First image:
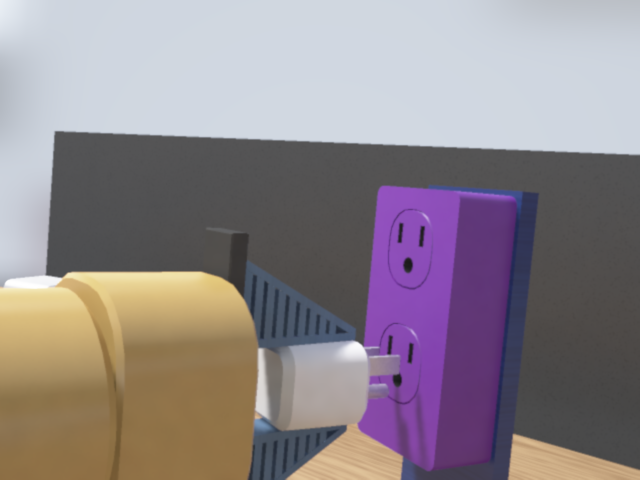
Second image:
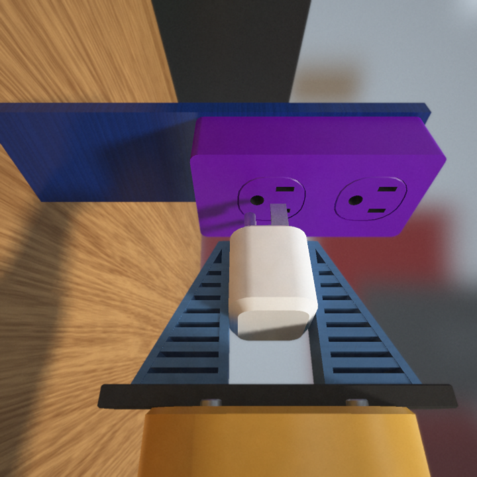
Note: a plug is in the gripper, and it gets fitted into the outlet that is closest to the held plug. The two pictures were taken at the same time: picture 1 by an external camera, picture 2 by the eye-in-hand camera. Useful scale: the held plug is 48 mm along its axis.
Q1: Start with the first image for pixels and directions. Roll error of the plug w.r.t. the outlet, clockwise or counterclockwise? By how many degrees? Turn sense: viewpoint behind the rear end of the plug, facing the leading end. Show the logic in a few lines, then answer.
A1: Across its leading end, its midline runs from (385, 397) to (389, 351)
Matched to the outlet, that would run from (385, 397) to (389, 351)
So it's rolled about 0°
=> 0°

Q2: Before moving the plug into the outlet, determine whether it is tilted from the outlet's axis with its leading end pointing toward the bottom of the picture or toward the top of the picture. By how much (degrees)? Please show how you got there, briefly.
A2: Leading end at (387, 374)
30 mm back along its center line: (313, 378)
If it were straight, that would be at (313, 378)
The difference has a component of 0.0 px toward the bottom of the picture
At about 3.04 px/mm, that's 0.0 / 3.04 = 0.0 mm
Its rear end leans asin(0.0 / 30) = 0° that way
=> 0°

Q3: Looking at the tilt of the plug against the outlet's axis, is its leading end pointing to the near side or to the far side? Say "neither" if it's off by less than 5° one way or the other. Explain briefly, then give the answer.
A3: Leading end at (387, 374)
30 mm back along its center line: (313, 378)
If it were straight, that would be at (313, 378)
The difference has a component of 0.0 px to the near side
At about 1.48 px/mm, that's 0.0 / 1.48 = 0.0 mm
Its rear end leans asin(0.0 / 30) = 0° that way
=> neither

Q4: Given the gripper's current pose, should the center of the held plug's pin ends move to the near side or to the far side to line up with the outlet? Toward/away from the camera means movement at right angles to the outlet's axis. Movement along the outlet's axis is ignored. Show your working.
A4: The first image: leading end at (387, 374), outlet at (398, 363)
The second image: leading end at (263, 215), outlet at (271, 200)
Let g be the gap along the axis, d the offset away from the first image's camera, and s the offset downward in the first image
s ≈ 3.7 mm
In the first image it looks 4.2 mm out along the axis: 0.81 g + 0.59 d = 4.2
In the second image it looks 5.7 mm out along the axis: 0.71 g - 0.7 d + 0.09 s = 5.7
Solving: g = 6.2 mm, d = -1.4 mm
=> far side

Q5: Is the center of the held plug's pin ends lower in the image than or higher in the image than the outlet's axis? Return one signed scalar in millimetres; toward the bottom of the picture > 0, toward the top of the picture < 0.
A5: 3.7

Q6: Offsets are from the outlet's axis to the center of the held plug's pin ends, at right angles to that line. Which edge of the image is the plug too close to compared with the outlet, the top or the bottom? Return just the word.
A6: bottom
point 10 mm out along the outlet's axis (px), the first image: (375, 364)
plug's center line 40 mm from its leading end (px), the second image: (269, 303)
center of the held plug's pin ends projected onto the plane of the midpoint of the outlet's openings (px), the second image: (263, 204)
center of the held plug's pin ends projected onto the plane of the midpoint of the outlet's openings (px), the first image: (401, 373)
